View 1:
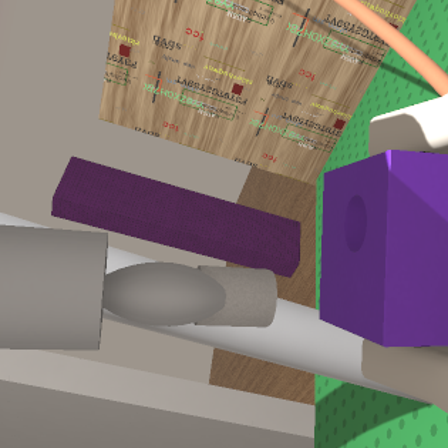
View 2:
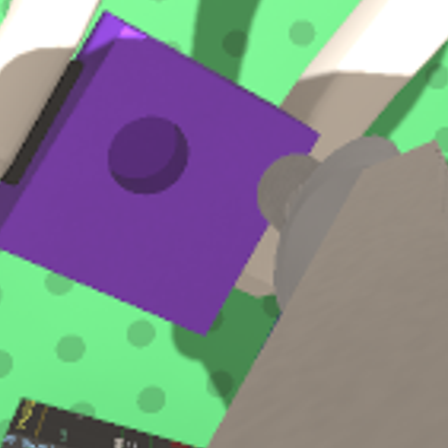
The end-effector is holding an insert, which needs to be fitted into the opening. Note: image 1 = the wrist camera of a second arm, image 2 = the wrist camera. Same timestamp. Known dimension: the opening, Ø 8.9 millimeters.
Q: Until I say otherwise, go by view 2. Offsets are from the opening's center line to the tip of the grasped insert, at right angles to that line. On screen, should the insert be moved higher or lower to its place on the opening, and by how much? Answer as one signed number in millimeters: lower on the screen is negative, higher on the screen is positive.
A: +1.5 mm
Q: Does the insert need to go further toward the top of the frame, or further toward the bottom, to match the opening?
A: Further toward the top
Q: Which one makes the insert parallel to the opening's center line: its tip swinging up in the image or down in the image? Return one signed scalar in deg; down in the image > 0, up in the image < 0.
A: -2.4
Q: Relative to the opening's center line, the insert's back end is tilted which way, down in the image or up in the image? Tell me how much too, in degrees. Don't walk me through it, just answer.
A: up, 2.4 degrees
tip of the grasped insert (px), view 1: [269, 298]
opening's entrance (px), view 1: [355, 223]
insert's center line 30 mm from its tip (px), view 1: [31, 287]
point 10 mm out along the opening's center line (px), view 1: [293, 220]
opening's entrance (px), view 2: [148, 155]
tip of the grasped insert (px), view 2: [293, 191]
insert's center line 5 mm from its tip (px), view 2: [308, 203]
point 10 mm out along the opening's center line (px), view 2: [165, 179]
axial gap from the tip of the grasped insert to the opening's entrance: 14.6 mm
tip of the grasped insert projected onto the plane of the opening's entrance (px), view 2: [255, 157]
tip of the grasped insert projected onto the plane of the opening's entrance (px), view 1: [366, 298]
